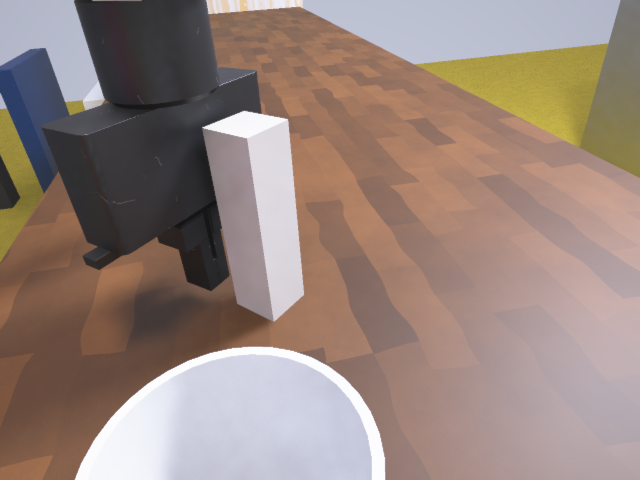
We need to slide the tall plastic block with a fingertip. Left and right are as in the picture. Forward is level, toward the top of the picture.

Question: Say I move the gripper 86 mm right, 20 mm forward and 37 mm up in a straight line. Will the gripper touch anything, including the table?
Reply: Yes
